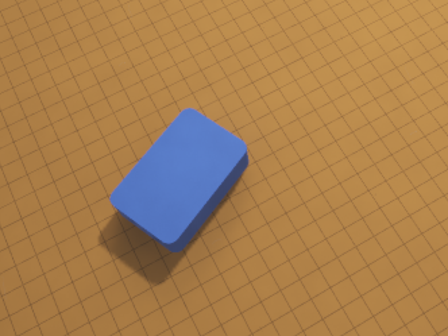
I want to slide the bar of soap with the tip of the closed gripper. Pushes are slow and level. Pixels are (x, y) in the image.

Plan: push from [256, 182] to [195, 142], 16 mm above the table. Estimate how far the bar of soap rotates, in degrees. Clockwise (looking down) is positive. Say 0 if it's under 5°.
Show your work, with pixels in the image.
In the image, it goes mostly left.
The center of mass is at [182, 178].
The push's line passes above the center of mass.
Pushing left, above the center of mass, turns it counterclockwise.
Answer: -41
